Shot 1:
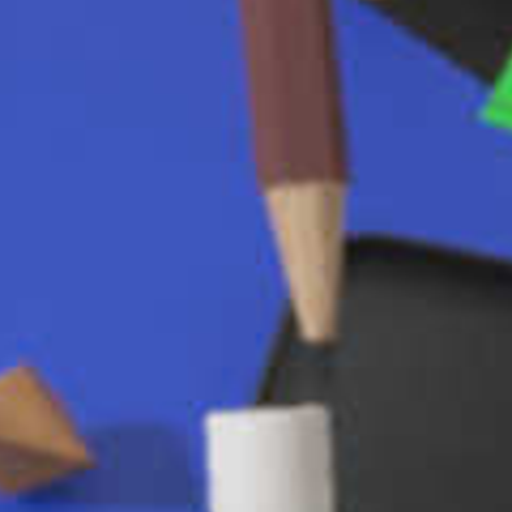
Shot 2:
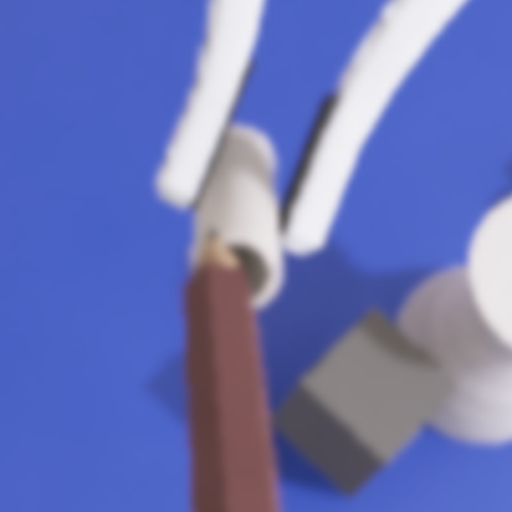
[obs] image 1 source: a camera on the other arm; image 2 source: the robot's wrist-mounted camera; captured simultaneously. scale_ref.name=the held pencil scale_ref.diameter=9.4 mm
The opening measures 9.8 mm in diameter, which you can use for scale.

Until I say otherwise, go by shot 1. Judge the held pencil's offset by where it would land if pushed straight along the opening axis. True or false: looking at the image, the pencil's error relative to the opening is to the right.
True
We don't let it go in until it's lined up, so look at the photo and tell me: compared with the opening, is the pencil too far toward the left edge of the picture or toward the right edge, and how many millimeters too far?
Toward the right edge, 6 mm
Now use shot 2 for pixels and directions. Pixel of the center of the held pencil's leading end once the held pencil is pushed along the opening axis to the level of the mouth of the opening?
[212, 226]
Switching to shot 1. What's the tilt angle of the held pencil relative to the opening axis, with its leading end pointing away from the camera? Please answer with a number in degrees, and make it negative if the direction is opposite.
+1
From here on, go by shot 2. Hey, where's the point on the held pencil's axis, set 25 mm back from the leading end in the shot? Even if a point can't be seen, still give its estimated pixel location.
[219, 311]
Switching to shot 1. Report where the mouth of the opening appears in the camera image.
[267, 410]
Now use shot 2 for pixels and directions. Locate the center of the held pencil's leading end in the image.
[212, 231]
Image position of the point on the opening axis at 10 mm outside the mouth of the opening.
[235, 305]
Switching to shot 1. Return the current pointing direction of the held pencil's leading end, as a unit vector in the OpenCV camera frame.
[0.09, 0.99, 0.06]
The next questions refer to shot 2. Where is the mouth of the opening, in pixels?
[235, 274]
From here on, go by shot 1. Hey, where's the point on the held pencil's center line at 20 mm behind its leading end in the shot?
[304, 186]
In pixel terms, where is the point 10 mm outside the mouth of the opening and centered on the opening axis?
[262, 312]
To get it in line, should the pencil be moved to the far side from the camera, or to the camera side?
To the far side from the camera, 6 mm.
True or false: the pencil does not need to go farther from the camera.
False
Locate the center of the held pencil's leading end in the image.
[324, 389]
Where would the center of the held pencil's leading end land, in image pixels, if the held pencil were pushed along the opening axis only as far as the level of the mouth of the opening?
[325, 408]
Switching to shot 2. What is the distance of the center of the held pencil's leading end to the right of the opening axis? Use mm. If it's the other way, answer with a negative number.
-3
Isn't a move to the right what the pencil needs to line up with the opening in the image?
Yes
